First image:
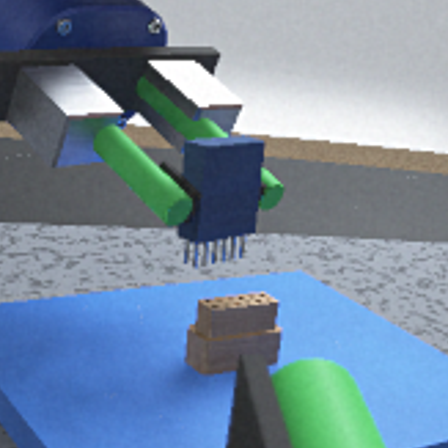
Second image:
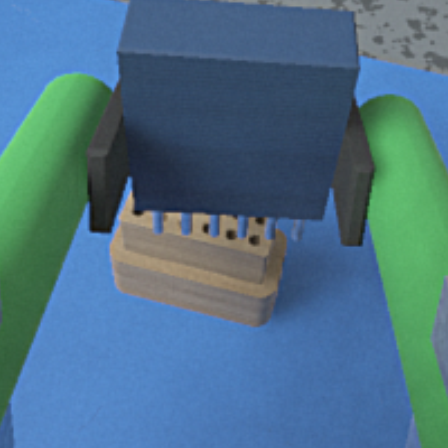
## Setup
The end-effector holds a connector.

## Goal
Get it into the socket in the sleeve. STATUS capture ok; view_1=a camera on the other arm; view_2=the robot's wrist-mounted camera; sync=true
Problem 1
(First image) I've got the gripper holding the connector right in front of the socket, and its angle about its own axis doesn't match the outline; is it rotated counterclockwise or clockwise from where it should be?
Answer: It's rotated 12.6° counterclockwise from where it should be.
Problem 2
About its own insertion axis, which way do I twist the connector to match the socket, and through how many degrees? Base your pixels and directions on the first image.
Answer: Clockwise, through 12.6 degrees.
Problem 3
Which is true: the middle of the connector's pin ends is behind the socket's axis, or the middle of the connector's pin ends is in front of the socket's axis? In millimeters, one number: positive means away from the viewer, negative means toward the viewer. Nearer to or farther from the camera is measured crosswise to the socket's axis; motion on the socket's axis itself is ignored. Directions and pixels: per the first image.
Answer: 2
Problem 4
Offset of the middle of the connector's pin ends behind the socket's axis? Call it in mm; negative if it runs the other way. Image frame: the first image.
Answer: 2
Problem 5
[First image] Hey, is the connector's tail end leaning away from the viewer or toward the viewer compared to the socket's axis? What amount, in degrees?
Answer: 0.0 degrees
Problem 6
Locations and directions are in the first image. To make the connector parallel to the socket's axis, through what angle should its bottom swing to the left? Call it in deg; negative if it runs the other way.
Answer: 0.0
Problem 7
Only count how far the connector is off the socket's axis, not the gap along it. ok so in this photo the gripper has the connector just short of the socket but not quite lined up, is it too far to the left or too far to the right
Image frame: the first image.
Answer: too far to the left
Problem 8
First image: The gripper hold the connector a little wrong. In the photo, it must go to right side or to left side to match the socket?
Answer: Right side
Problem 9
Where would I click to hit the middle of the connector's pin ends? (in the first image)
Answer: (213, 260)
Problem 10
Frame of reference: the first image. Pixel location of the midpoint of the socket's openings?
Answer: (238, 300)
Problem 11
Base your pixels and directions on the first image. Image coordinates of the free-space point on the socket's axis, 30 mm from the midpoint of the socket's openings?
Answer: (250, 195)
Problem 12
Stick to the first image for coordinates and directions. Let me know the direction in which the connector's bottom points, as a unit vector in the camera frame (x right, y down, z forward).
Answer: [-0.08, 0.92, 0.37]
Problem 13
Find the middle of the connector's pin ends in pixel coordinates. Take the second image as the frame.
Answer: (229, 221)
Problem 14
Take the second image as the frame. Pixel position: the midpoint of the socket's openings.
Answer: (200, 214)
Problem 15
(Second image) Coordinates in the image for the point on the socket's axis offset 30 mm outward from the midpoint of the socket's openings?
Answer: (202, 72)
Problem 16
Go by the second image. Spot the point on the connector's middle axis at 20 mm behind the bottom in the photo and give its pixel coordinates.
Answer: (235, 121)
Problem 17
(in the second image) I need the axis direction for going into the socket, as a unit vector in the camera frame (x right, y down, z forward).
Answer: [-0.10, 0.70, 0.71]
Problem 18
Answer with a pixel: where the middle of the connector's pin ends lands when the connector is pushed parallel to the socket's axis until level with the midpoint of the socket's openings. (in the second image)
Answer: (226, 260)
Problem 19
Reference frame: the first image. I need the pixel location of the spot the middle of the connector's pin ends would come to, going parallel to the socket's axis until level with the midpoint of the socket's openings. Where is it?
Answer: (210, 295)
